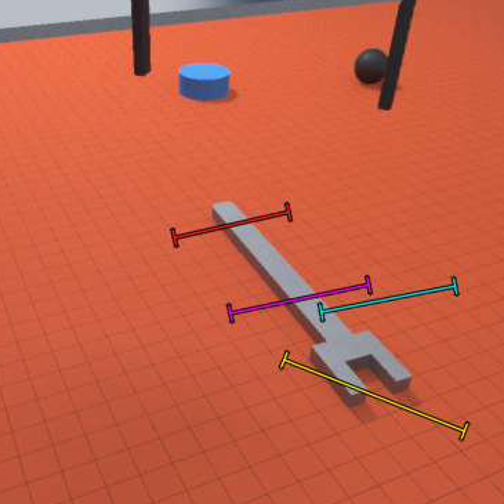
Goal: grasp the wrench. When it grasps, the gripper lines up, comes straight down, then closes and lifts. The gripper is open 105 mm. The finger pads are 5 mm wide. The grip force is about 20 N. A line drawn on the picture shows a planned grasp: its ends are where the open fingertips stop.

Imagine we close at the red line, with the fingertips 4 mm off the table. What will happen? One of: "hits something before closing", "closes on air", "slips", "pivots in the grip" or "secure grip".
pivots in the grip
